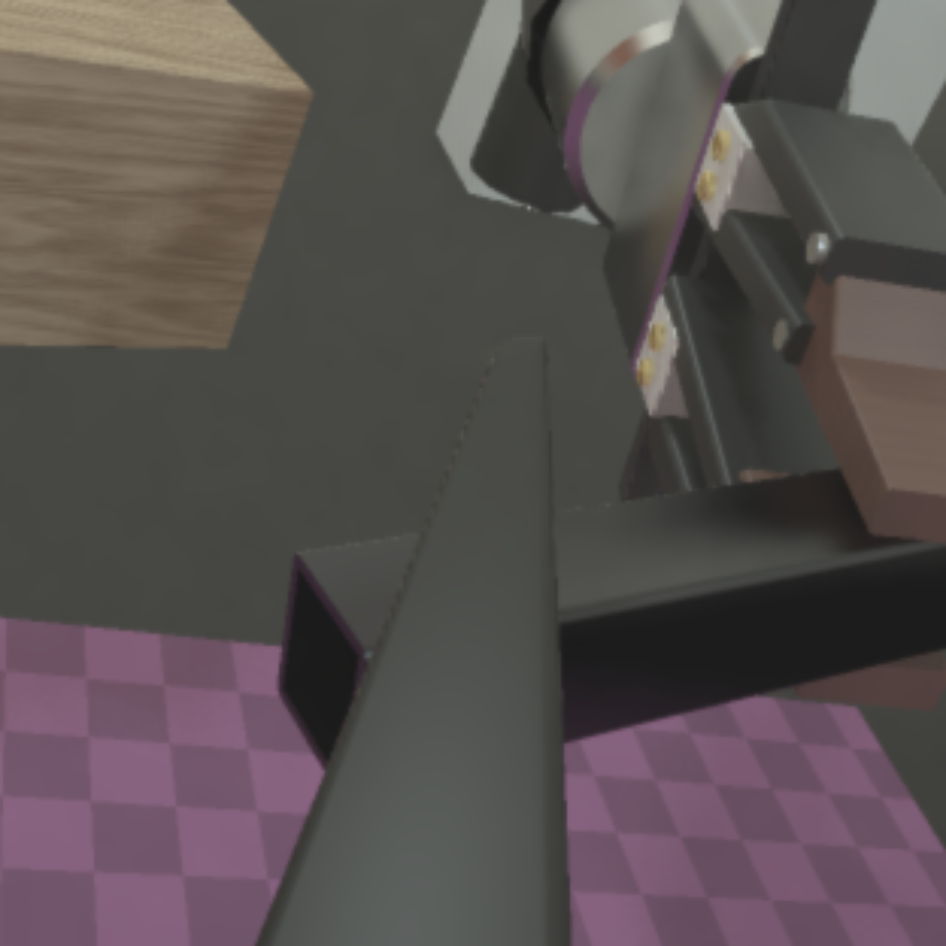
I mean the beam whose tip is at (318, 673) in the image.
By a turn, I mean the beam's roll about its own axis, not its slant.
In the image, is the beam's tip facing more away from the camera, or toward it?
Toward
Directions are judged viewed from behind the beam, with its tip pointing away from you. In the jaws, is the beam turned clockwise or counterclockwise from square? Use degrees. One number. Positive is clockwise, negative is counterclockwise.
8
